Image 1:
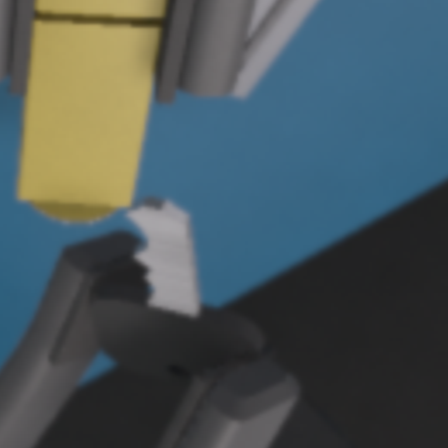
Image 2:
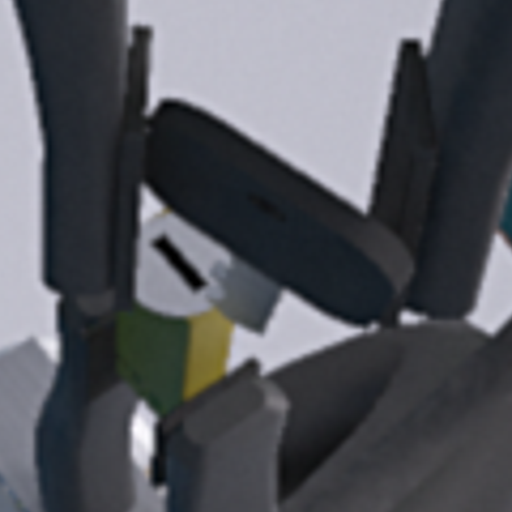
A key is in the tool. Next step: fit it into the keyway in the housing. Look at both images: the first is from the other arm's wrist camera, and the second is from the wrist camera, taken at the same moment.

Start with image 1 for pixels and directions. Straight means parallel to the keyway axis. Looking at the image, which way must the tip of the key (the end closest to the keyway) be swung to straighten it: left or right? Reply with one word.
right
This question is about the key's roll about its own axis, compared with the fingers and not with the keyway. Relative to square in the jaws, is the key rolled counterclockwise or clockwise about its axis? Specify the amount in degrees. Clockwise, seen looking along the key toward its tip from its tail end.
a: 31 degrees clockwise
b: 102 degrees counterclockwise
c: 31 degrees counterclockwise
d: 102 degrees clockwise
a
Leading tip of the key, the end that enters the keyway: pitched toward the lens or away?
Toward the lens
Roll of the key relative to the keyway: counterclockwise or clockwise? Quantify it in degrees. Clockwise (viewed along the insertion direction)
18 degrees counterclockwise
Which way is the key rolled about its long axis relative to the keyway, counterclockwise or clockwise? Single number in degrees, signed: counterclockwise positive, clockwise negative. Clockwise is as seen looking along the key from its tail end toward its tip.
18
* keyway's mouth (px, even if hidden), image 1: (74,180)
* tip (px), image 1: (154,203)
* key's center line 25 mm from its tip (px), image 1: (168,289)
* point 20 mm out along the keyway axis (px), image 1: (61,274)
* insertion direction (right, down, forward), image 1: [-0.01, -0.70, -0.72]
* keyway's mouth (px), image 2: (179,263)
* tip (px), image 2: (234,314)
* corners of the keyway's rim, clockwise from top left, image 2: (148,242), (164,232), (210,284), (194,295)
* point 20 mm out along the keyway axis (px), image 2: (187,175)
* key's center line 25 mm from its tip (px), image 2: (251,265)
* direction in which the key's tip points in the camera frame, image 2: [0.07, 0.19, 0.98]
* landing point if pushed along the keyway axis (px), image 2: (231,330)
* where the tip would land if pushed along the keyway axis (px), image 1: (158,182)
